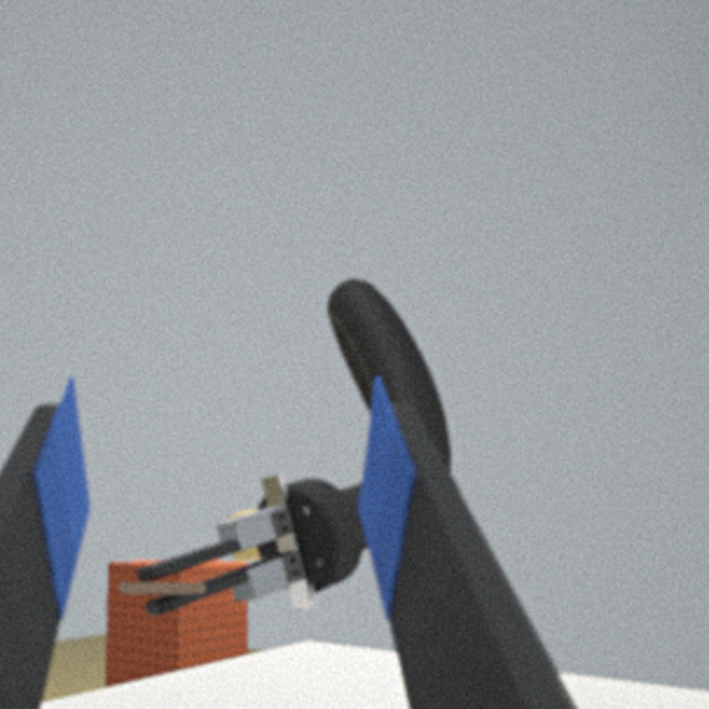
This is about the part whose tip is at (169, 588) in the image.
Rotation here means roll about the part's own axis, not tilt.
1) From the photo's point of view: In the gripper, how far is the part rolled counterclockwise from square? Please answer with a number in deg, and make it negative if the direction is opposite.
-16
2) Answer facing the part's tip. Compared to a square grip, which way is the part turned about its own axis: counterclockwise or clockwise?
clockwise
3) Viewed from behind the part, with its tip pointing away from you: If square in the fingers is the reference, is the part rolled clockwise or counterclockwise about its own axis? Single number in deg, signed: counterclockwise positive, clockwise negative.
16
